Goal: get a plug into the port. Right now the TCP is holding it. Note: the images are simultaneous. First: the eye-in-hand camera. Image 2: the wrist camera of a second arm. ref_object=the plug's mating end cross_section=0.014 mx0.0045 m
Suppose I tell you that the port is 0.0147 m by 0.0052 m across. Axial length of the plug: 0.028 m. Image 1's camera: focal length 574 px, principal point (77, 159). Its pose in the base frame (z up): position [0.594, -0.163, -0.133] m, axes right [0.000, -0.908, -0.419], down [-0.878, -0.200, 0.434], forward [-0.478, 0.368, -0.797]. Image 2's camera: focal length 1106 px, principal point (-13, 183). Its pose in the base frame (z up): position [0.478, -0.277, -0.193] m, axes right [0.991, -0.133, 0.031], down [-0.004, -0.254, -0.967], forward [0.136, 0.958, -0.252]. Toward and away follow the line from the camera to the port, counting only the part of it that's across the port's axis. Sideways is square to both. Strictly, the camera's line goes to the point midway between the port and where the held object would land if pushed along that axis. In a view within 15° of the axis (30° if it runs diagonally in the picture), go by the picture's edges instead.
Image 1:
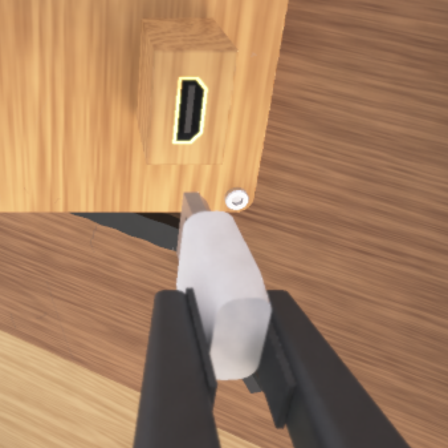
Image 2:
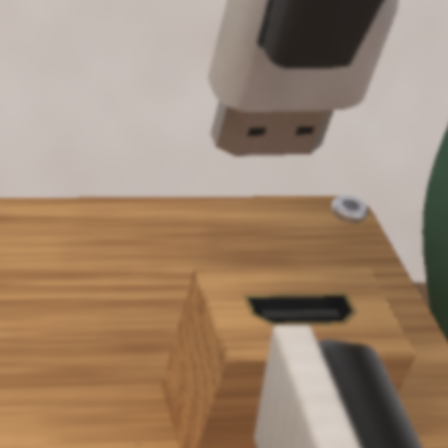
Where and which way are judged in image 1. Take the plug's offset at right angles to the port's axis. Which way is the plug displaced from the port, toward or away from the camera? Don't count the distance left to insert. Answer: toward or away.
away

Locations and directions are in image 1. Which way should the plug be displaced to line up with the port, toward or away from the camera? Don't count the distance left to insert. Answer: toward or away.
toward

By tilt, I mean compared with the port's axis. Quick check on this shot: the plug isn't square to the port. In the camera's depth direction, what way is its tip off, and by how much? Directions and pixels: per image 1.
Toward the camera, 3°

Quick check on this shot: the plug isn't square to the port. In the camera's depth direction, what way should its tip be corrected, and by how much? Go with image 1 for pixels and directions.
Away from the camera, 3°

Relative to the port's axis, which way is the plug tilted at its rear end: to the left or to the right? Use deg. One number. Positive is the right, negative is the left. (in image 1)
3

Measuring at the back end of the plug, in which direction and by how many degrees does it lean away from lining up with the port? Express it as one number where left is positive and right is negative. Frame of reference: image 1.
-3°

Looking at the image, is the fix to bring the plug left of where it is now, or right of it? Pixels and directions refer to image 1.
The fix is to bring it right.

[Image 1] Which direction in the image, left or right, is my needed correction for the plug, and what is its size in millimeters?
Right, 7.2 mm
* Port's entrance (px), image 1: (190, 111)
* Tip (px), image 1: (191, 222)
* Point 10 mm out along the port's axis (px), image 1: (198, 131)
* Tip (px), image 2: (267, 145)
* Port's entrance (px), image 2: (302, 309)
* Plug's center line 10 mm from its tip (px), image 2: (286, 83)
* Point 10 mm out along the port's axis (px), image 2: (321, 258)
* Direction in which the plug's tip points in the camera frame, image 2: [-0.06, 0.73, 0.68]
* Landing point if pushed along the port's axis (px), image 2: (222, 293)
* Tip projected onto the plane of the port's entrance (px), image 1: (171, 155)

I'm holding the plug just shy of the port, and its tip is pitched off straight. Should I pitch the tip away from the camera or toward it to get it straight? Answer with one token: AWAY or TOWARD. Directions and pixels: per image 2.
TOWARD
